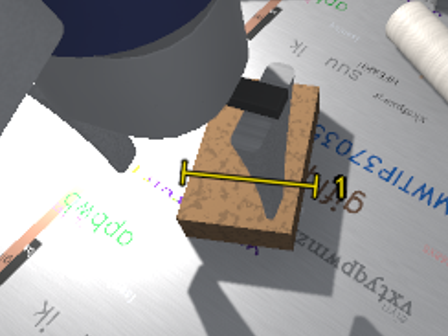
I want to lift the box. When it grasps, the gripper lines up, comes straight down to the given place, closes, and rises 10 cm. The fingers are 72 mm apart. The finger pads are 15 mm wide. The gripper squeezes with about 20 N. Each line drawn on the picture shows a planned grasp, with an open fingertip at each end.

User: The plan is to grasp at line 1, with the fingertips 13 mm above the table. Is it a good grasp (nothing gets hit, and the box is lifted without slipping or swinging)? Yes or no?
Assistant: Yes
